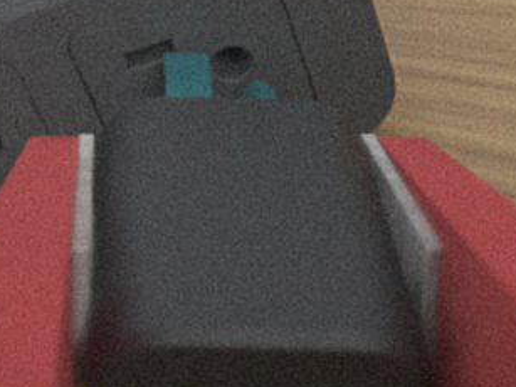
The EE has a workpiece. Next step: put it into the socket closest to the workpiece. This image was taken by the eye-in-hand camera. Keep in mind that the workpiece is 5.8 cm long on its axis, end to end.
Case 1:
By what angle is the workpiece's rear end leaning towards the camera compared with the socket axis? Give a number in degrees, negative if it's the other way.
2
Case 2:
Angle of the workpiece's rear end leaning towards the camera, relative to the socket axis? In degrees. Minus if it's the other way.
2
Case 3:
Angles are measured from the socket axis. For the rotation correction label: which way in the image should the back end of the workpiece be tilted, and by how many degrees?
Right, 5°
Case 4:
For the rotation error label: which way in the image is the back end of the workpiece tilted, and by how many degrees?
Left, 5°
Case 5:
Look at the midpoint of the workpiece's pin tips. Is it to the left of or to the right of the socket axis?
right
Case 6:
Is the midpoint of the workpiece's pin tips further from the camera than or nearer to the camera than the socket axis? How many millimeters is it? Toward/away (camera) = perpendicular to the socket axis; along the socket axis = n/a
2.1 mm further
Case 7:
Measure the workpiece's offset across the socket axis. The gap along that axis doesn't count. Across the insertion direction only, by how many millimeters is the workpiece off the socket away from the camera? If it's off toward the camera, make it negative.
+2.1 mm
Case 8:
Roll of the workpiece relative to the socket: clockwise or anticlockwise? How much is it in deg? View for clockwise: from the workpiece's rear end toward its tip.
20° clockwise
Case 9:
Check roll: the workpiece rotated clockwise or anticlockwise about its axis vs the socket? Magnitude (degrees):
20° clockwise
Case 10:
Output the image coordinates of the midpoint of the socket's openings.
(195, 76)
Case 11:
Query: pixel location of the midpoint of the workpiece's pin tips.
(218, 92)
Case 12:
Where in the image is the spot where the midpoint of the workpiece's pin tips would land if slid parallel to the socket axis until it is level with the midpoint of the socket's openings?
(216, 83)
